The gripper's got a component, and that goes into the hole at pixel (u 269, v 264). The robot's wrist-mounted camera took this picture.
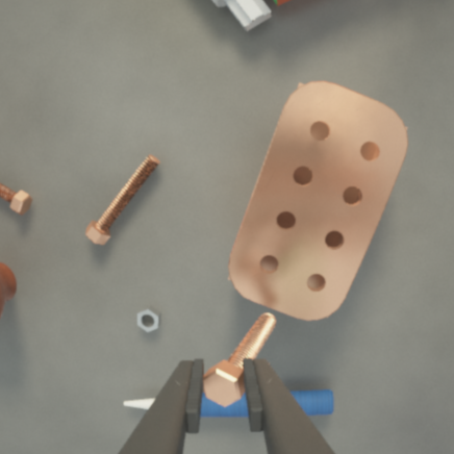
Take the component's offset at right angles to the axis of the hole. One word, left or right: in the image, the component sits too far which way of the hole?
right

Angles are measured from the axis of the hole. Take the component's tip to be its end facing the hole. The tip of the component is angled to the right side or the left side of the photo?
It is angled to the right side.

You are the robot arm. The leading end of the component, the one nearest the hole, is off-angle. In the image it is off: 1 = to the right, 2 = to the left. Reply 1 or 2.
1

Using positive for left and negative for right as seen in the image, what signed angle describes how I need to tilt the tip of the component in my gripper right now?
12.0°

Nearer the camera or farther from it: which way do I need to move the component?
Nearer the camera.

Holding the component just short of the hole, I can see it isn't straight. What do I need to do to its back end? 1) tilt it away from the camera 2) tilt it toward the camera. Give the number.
2

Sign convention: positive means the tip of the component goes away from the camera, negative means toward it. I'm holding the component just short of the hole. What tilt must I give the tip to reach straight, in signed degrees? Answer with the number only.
2.1

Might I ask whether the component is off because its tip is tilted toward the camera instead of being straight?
Yes
